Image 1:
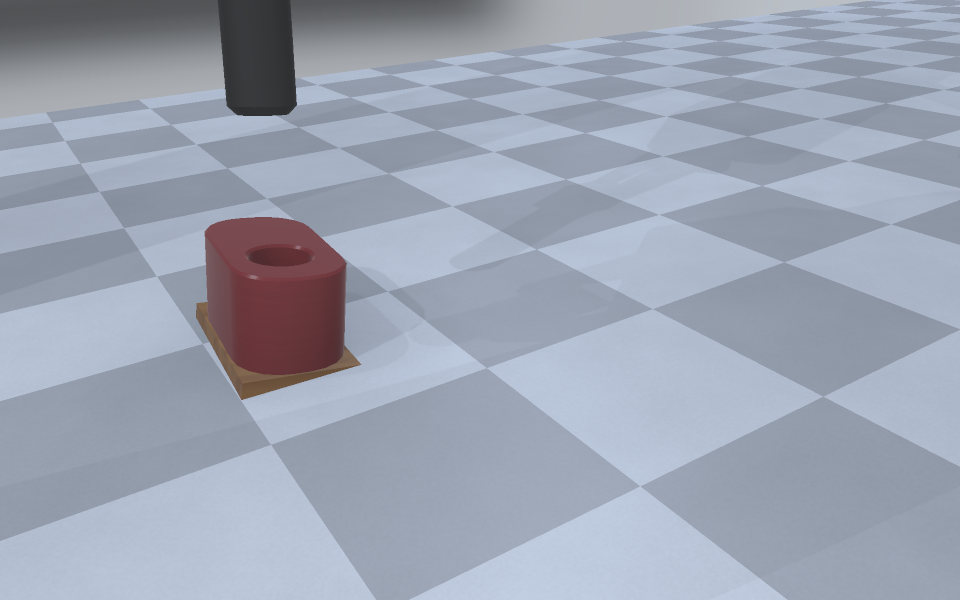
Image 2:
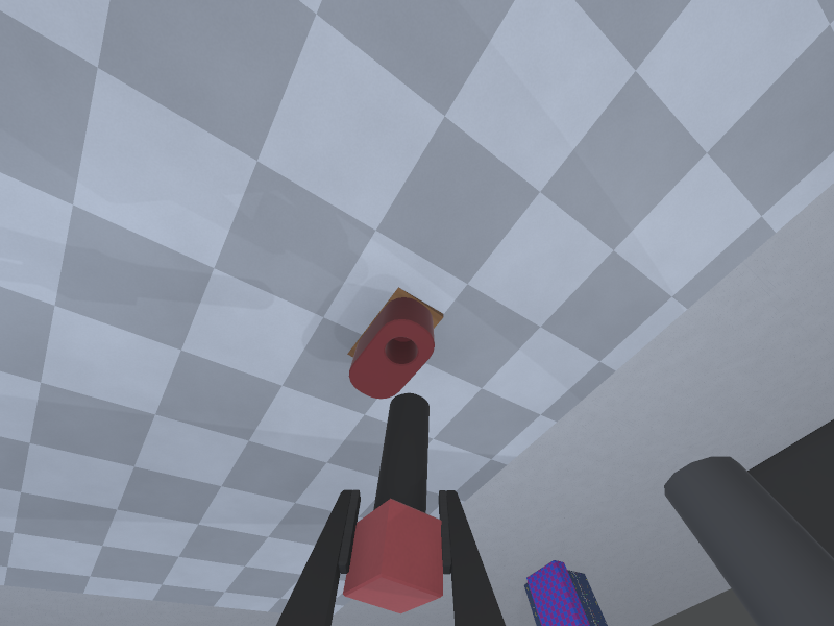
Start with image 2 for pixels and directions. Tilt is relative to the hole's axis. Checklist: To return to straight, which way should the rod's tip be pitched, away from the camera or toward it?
The tip should be pitched 7° away from the camera.
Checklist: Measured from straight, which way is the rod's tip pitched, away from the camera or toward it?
The tip is pitched 7° toward the camera.
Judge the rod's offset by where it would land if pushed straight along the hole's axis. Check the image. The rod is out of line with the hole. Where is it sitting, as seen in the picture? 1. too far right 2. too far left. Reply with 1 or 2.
1
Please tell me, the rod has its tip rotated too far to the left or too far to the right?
Too far to the right.
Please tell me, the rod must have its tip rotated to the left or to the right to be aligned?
To the left.
